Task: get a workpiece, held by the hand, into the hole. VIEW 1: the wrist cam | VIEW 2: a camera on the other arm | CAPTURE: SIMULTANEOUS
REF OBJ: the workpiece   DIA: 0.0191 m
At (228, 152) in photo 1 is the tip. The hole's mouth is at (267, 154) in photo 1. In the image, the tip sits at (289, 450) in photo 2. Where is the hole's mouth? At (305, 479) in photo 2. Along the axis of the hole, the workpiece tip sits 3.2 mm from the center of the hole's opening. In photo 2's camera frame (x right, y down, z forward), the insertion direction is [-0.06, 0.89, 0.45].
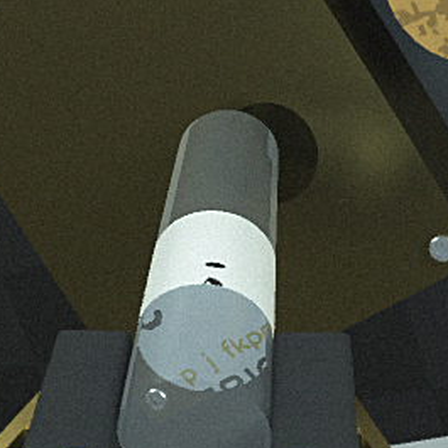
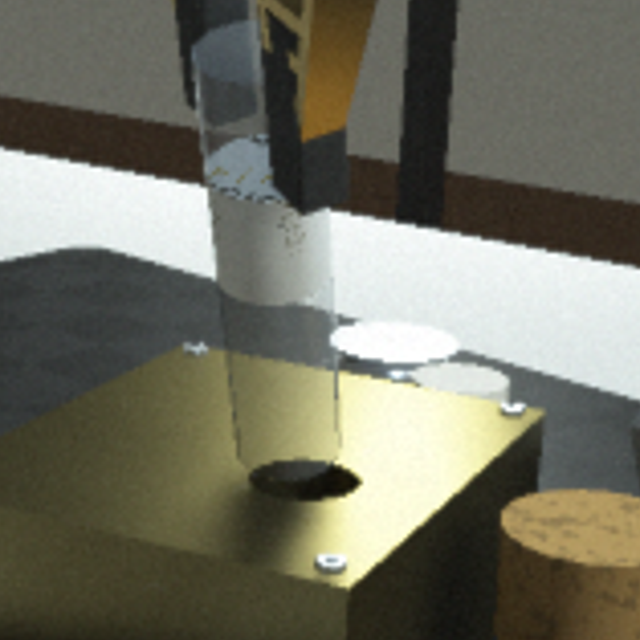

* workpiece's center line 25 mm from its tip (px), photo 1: (219, 219)
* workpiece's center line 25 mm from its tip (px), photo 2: (280, 337)
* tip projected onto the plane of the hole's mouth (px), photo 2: (289, 466)
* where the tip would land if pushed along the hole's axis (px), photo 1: (234, 149)
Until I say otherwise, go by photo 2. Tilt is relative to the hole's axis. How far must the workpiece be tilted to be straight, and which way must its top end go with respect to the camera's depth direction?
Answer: 20 degrees, top end away from the camera
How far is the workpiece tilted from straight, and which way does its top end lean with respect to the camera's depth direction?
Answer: 20 degrees, top end toward the camera
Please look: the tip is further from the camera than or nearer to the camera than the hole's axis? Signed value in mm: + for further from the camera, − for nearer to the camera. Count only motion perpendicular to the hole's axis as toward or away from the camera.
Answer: 6
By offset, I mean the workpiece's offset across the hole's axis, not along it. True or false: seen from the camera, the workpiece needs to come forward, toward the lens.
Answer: True
